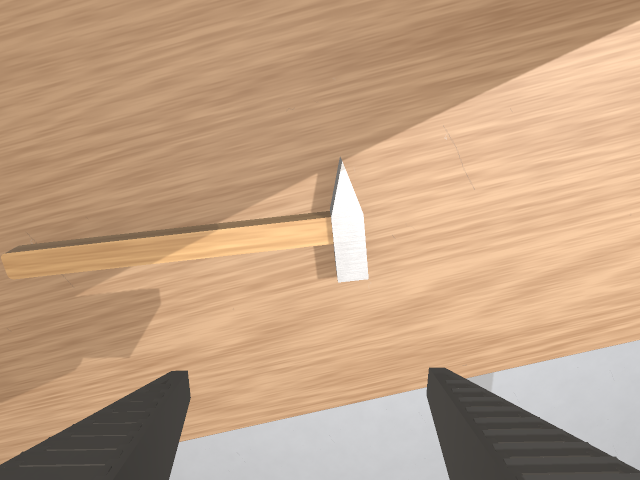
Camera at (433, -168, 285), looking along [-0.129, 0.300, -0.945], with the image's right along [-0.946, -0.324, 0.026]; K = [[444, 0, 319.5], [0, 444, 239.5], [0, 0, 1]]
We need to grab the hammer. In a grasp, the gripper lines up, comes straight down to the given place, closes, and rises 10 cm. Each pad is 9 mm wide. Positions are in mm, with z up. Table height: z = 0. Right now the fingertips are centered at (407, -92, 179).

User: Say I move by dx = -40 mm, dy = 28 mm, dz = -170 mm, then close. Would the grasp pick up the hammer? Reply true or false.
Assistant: true

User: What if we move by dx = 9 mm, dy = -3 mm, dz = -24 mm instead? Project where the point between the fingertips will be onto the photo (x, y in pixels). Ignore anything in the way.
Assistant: (284, 323)

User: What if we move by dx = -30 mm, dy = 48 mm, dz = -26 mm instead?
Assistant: (342, 460)

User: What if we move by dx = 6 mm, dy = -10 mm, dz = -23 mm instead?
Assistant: (302, 308)

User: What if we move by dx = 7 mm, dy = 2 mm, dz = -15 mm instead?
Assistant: (287, 351)

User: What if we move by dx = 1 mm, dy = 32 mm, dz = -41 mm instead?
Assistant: (280, 379)

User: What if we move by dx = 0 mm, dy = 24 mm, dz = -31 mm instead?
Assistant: (288, 382)

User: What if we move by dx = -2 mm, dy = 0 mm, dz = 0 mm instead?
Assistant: (314, 384)

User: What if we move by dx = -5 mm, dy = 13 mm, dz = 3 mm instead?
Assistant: (312, 429)
